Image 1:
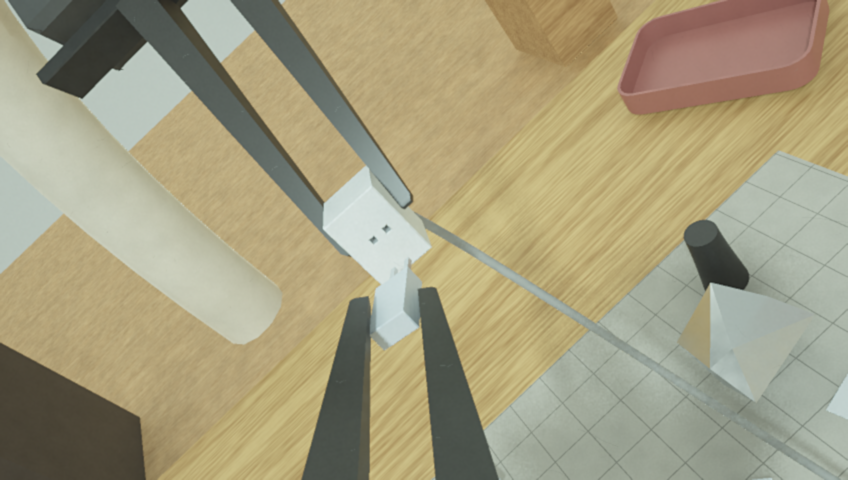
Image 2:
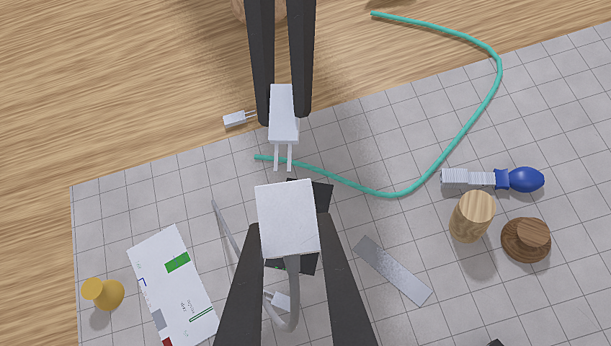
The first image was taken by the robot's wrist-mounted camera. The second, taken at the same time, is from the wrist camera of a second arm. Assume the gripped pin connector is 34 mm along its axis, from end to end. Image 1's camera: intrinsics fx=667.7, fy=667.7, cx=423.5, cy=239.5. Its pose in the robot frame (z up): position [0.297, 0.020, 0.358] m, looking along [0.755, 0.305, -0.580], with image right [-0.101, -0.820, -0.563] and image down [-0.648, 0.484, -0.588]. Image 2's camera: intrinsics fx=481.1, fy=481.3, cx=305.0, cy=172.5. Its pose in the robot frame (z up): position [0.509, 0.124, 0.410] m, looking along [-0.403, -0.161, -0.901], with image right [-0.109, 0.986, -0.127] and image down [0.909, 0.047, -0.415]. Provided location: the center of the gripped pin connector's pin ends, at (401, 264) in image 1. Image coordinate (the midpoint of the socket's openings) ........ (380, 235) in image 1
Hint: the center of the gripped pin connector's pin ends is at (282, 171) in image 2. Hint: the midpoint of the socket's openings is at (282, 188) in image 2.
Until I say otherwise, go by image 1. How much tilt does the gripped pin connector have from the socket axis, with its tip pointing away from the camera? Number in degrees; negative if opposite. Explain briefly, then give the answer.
Tip at (401, 264)
30 mm back along its center line: (394, 323)
If it were straight, that would be at (413, 313)
The difference has a component of 6.7 px further from the camera
At about 3.62 px/mm, that's 6.7 / 3.62 = 1.9 mm
Its back end leans asin(1.9 / 30) = 4° that way, so its tip points nearer to the camera
=> -4
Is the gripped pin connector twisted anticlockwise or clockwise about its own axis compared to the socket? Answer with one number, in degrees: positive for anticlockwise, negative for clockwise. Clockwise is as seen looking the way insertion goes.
-2
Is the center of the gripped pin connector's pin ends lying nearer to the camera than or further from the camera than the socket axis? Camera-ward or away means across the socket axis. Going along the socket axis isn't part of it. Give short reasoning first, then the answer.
Image 1: tip at (401, 264), socket at (380, 235)
Image 2: tip at (282, 171), socket at (282, 188)
Let g be the gap along the axis, d the offset away from image 1's camera, and s the offset to the right in image 1
s ≈ 4.1 mm
In image 1 it looks 9.5 mm out along the axis: 0.36 g + 0.93 d - 0.03 s = 9.5
In image 2 it looks 6.2 mm out along the axis: 0.99 g - 0.13 d - 0.09 s = 6.2
Solving: g = 7.6 mm, d = 7.4 mm
=> further
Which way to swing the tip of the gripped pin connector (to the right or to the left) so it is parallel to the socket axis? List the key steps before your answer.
Tip at (401, 264)
30 mm back along its center line: (394, 323)
If it were straight, that would be at (413, 313)
The difference has a component of 20.7 px to the left
At about 4.1 px/mm, that's 20.7 / 4.1 = 5.0 mm
Its back end leans asin(5.0 / 30) = 10° that way, so its tip points to the right
=> left
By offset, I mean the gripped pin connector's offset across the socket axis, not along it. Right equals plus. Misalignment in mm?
4.1 mm
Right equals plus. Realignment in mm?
-4.1 mm
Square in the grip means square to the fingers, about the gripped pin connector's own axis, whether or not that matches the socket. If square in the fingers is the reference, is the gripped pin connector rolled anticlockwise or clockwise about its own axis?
anticlockwise
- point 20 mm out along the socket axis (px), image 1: (385, 261)
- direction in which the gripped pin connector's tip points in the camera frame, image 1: [0.03, -0.45, 0.89]
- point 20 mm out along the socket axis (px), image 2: (275, 134)
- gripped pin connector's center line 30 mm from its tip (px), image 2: (285, 95)
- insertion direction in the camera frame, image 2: [0.14, 0.97, -0.19]
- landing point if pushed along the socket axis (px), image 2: (285, 191)
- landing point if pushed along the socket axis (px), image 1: (398, 254)
